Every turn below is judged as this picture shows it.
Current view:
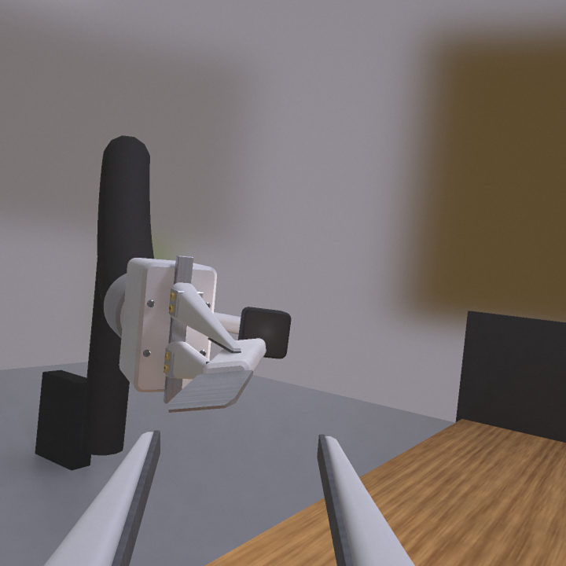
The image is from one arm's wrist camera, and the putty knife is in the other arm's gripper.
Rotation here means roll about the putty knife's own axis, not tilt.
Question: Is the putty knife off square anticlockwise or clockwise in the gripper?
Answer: anticlockwise
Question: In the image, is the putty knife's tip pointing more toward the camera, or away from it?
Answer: toward
